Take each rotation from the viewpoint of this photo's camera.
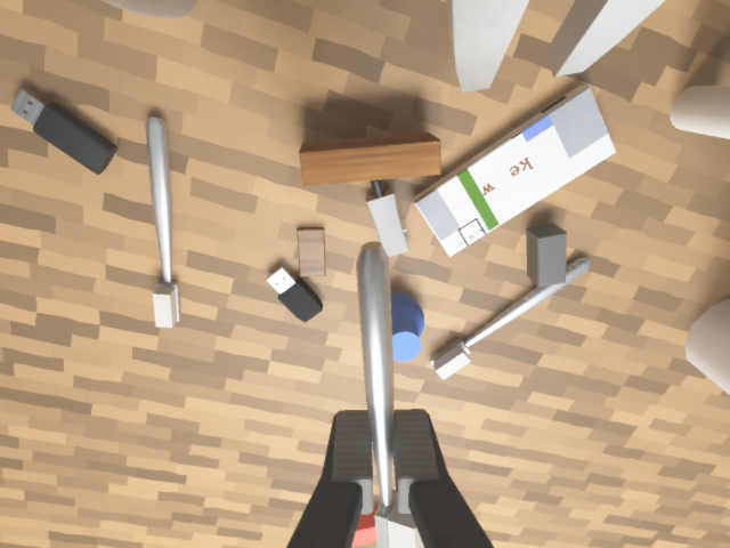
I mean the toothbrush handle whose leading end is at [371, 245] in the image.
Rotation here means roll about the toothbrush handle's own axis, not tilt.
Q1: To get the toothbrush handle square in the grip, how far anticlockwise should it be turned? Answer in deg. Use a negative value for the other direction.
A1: 22
